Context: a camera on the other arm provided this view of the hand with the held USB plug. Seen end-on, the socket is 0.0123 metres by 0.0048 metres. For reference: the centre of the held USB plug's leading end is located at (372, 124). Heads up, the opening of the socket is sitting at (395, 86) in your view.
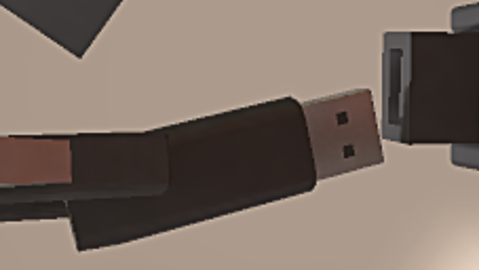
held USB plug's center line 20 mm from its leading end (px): (254, 155)
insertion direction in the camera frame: [0.95, 0.00, 0.32]
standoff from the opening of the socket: 4.2 mm
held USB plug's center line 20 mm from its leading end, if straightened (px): (252, 127)
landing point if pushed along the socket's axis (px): (396, 124)

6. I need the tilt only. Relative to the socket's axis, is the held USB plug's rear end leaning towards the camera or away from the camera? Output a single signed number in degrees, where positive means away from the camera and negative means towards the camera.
1

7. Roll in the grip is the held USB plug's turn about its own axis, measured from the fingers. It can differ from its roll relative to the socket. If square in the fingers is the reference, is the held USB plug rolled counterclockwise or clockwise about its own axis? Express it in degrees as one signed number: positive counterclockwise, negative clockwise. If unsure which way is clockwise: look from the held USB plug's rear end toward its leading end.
-18

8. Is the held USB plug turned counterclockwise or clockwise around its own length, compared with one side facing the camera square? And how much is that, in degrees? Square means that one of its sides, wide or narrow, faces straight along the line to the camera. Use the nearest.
11 degrees clockwise

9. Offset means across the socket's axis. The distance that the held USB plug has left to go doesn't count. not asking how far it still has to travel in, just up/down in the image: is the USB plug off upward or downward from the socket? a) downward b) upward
a

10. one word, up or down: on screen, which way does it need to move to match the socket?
up

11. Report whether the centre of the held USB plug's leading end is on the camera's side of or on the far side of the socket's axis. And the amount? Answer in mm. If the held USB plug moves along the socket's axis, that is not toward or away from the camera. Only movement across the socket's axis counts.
0.3 mm to the camera's side

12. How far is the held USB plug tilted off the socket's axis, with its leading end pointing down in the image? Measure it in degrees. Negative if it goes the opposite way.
-12

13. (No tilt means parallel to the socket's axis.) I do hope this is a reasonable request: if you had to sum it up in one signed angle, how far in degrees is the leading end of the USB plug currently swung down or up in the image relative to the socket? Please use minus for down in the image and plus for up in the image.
+12°
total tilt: 13 degrees
